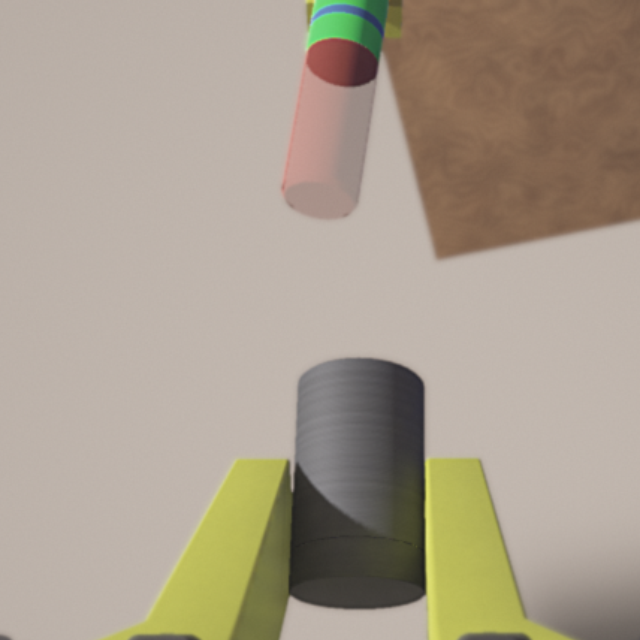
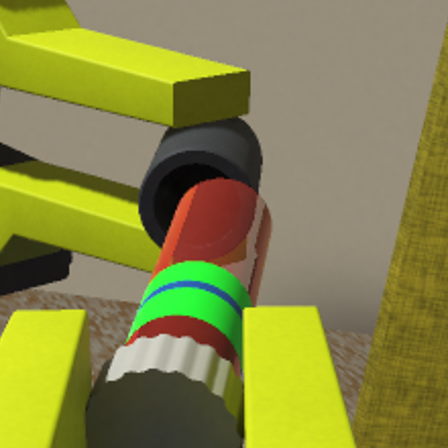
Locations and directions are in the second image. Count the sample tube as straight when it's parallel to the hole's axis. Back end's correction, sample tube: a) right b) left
a

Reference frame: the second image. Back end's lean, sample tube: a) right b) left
b

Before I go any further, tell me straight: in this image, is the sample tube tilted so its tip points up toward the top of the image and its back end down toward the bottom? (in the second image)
Yes

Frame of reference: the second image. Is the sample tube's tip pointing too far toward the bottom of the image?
No

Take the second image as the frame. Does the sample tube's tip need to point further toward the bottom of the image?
Yes

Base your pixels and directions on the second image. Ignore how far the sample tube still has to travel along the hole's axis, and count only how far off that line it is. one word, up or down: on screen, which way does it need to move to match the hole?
down

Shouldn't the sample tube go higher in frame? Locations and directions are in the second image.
No

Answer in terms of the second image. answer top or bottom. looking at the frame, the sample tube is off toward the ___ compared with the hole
top

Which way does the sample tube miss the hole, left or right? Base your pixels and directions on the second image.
right

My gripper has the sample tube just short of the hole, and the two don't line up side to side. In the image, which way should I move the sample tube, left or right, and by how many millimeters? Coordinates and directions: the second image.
Left, 6.4 mm
